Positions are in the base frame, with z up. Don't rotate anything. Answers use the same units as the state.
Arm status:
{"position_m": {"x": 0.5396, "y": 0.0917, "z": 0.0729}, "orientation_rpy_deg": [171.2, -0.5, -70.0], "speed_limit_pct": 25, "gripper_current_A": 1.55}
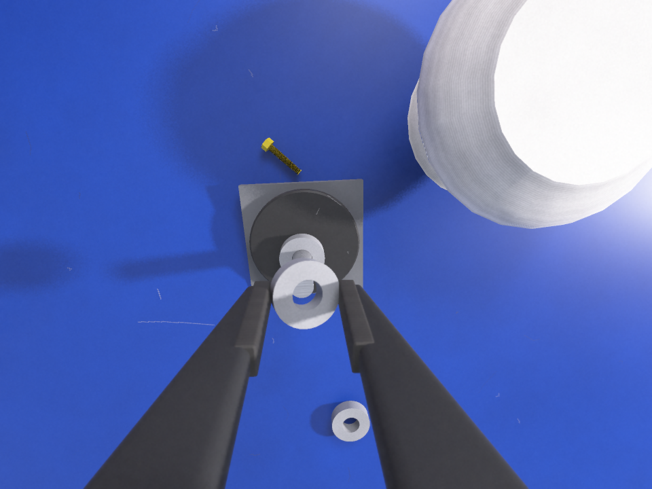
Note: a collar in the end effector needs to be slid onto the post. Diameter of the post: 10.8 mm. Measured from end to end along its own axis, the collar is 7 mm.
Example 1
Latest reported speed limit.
25%

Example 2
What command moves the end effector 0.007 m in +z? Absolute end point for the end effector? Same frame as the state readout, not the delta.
{"x": 0.5396, "y": 0.0917, "z": 0.0799}
